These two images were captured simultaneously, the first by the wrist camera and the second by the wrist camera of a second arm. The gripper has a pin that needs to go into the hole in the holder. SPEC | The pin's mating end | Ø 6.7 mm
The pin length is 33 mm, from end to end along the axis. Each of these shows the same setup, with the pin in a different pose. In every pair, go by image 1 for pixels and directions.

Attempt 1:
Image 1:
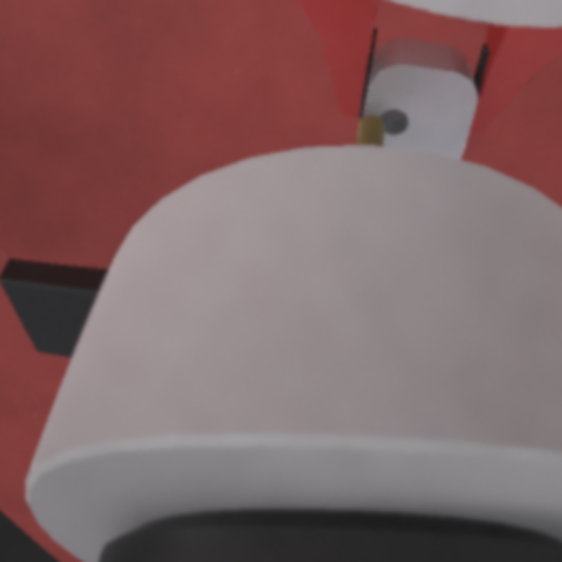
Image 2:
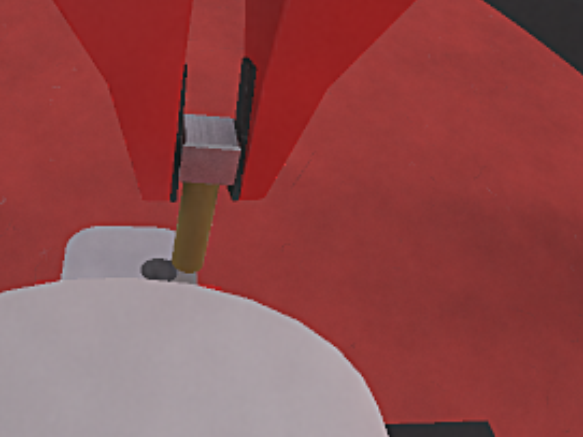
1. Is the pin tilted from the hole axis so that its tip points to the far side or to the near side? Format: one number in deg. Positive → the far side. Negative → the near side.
7
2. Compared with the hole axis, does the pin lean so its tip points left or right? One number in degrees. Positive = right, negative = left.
1
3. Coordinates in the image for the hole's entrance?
(393, 122)

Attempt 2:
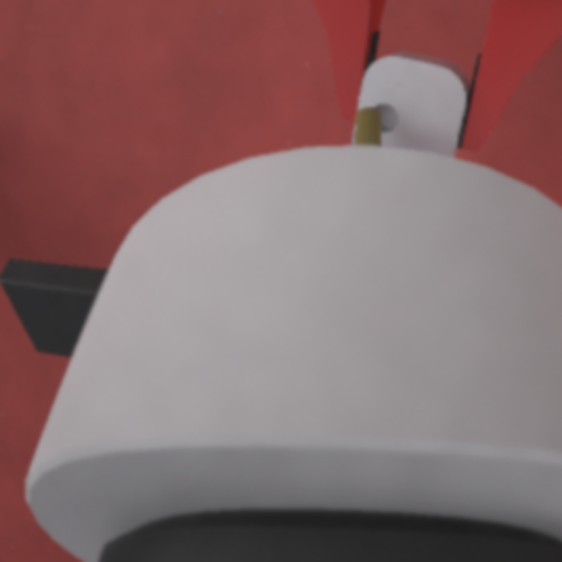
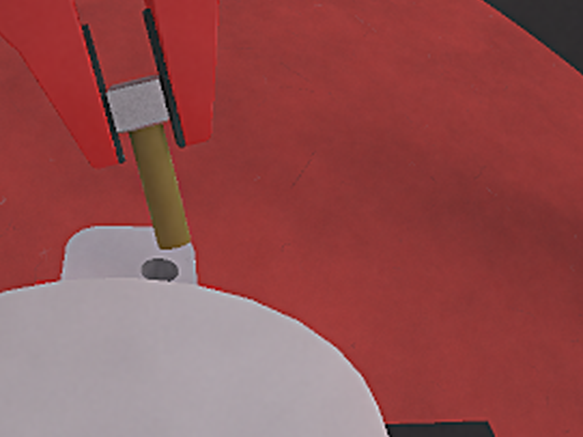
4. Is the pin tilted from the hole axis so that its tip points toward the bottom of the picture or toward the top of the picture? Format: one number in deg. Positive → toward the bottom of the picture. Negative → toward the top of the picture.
-21
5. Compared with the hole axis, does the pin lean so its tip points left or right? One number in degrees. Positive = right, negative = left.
-12
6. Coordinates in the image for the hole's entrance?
(384, 118)

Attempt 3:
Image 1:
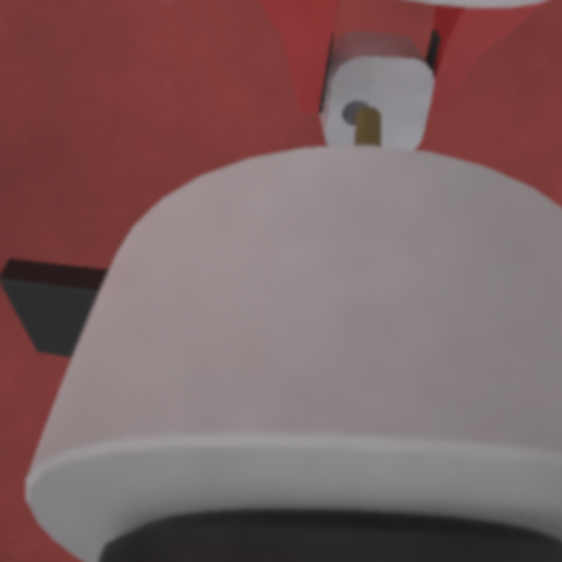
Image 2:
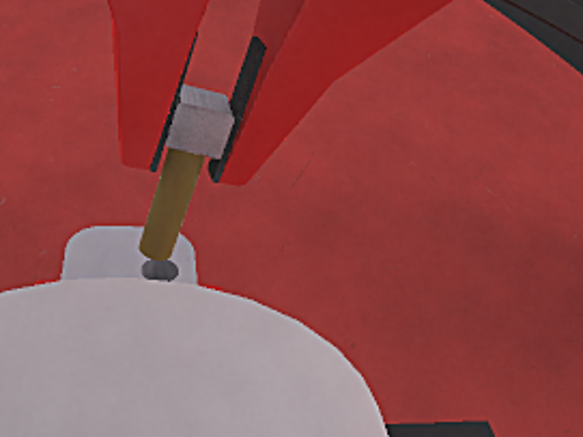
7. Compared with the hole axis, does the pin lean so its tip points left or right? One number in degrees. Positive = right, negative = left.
12
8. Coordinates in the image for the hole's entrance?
(356, 113)

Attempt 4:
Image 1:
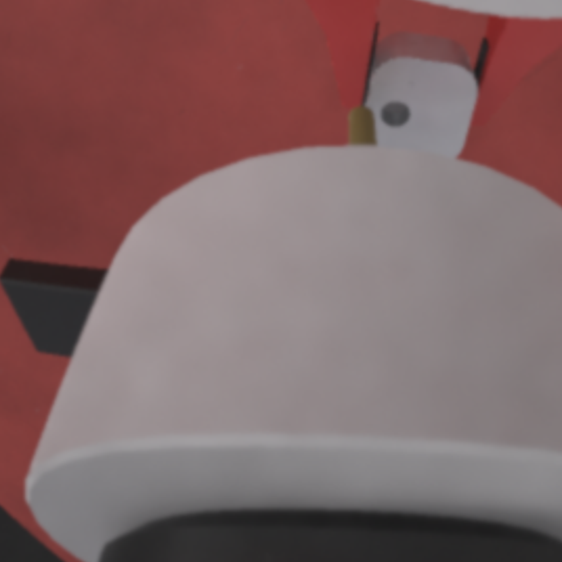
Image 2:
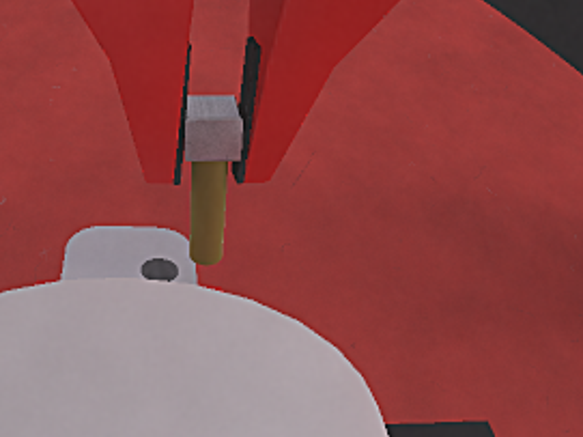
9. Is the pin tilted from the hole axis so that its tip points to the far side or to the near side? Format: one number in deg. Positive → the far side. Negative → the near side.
0
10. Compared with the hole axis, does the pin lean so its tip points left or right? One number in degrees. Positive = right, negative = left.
-4
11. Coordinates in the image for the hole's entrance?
(395, 114)

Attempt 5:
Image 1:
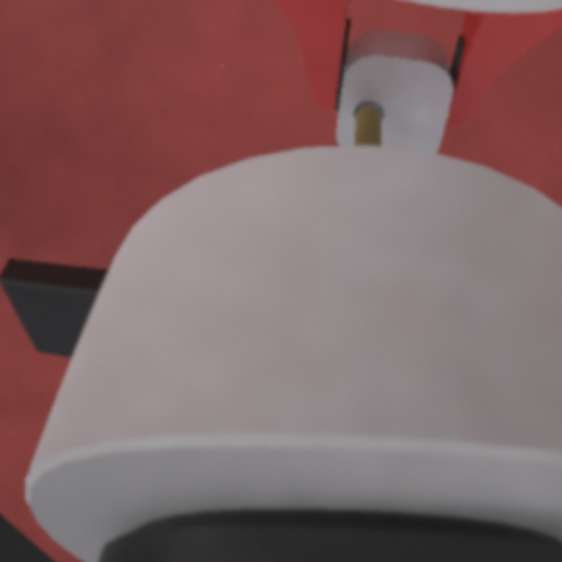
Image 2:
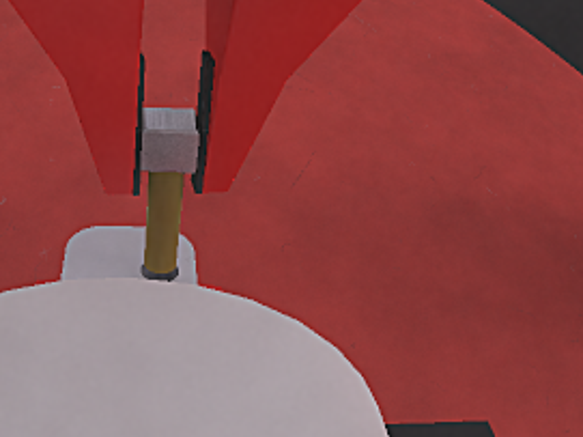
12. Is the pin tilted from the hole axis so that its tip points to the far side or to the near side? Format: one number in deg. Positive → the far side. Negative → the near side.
0
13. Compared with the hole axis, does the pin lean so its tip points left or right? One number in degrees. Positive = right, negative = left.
0
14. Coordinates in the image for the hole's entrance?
(368, 113)
